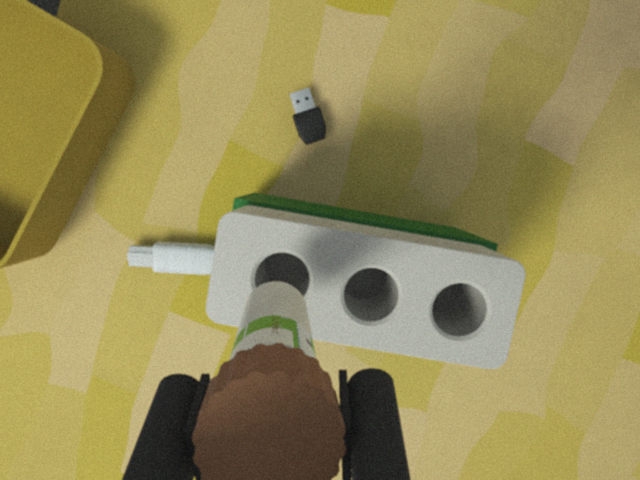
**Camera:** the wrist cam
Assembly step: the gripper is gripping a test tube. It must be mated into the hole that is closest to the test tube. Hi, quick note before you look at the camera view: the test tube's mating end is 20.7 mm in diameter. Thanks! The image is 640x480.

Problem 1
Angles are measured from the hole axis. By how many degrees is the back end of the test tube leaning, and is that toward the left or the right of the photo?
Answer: 4°, toward the right.

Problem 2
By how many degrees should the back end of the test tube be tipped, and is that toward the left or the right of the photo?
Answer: 4°, toward the left.

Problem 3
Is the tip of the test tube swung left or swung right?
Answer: It's swung left.

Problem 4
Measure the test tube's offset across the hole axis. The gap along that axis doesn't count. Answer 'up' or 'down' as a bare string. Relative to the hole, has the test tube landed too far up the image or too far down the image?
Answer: down

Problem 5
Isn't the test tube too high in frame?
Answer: No
